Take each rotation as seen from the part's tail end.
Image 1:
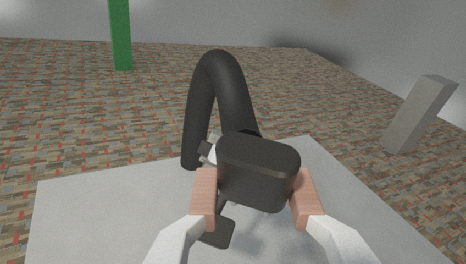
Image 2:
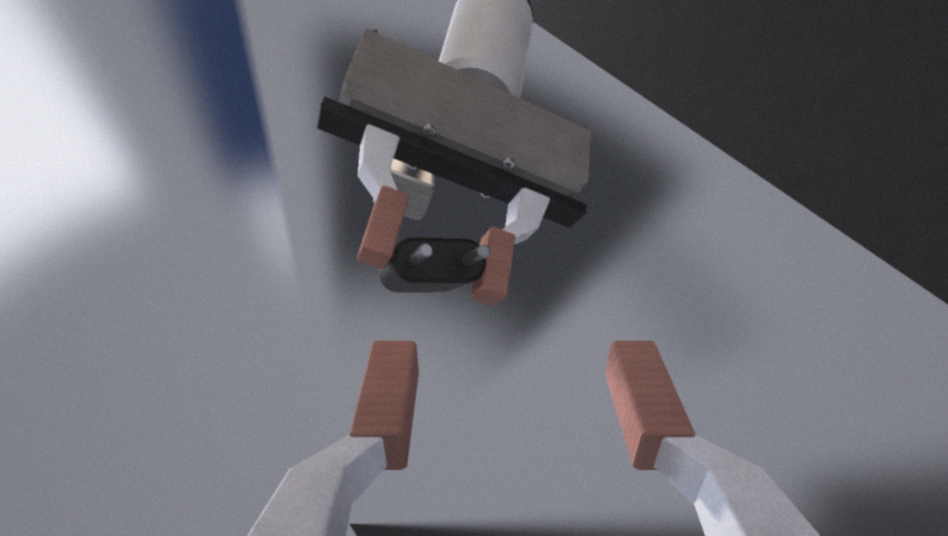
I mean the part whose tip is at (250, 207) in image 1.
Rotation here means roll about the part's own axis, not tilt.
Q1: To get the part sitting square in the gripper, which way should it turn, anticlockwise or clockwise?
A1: anticlockwise
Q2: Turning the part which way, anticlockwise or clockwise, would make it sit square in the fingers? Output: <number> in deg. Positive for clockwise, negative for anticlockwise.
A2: -18
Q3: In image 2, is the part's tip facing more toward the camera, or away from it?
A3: toward
